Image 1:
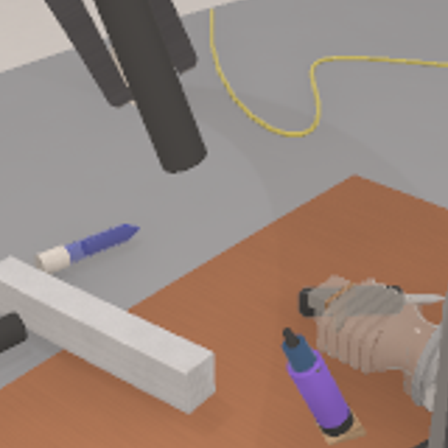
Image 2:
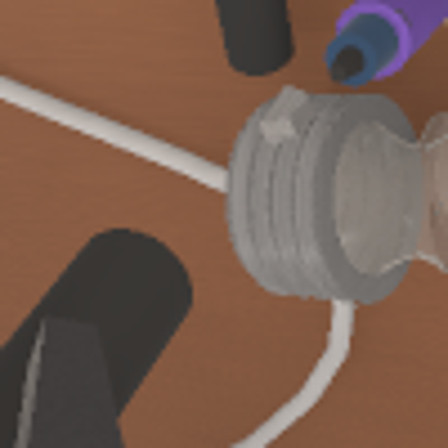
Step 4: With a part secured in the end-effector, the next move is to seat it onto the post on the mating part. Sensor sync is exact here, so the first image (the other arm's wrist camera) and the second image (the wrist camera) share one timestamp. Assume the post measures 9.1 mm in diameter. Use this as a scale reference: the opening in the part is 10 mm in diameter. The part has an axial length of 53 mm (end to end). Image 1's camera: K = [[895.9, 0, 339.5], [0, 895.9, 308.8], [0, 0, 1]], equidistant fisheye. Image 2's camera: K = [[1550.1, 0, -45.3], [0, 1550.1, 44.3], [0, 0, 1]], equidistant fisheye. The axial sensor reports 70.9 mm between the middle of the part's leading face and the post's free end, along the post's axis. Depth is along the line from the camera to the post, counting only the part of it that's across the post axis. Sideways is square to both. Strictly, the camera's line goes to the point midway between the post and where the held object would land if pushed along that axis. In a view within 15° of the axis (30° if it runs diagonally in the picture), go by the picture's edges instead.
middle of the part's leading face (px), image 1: (185,160)
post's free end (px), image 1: (286,330)
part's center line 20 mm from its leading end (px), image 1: (159,97)
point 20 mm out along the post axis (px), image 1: (262,288)
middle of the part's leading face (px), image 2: (136,280)
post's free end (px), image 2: (337,73)
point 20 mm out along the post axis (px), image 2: (287,121)
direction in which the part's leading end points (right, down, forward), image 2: [0.48, -0.42, 0.77]
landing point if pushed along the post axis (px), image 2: (355,68)
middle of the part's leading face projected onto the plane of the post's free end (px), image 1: (278,329)
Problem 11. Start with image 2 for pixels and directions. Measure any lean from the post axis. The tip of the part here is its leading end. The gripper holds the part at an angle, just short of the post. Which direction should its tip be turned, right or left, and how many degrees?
Right, 4 degrees
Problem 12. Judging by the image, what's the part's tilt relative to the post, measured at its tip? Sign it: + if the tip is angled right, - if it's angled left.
-4°
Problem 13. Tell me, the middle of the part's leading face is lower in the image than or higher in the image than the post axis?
higher
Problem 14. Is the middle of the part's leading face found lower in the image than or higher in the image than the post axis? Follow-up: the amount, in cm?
0.1 cm higher
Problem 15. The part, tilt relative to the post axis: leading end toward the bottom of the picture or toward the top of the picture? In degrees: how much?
7 degrees up
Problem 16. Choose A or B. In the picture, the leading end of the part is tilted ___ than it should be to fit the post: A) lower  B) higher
B
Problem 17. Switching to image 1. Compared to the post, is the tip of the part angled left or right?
Left.
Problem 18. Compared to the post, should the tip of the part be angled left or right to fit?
Right.
